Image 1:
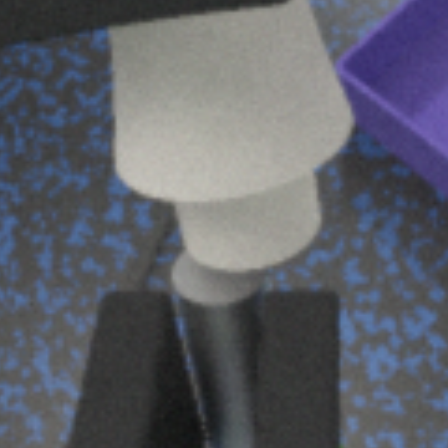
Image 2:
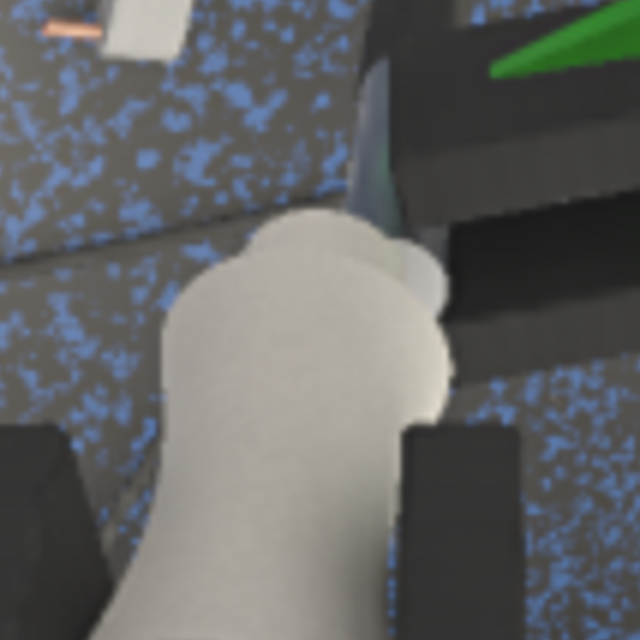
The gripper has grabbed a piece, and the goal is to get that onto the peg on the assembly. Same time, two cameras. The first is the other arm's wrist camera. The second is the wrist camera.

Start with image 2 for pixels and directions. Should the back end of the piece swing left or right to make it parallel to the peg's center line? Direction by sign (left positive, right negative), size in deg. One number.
-2
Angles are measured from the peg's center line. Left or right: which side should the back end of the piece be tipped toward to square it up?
Right
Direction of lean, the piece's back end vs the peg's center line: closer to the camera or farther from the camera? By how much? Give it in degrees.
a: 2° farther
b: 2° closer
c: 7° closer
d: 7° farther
d
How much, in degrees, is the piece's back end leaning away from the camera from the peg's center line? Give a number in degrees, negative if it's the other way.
7
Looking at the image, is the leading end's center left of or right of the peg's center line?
Left
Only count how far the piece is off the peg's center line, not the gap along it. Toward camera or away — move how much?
1.0 mm away from the camera.
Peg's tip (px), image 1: (220, 269)
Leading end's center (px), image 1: (252, 228)
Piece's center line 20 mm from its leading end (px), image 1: (211, 33)
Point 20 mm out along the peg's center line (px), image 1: (194, 81)
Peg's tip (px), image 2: (389, 288)
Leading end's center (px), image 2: (323, 276)
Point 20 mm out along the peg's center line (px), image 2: (377, 443)
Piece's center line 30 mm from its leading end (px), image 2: (262, 574)
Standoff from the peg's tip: 0.9 mm
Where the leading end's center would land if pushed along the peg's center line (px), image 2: (324, 270)
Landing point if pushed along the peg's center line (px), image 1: (253, 236)
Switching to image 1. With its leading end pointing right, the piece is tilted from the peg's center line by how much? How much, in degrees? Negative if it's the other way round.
5
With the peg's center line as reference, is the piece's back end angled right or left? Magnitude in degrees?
Left, 5°
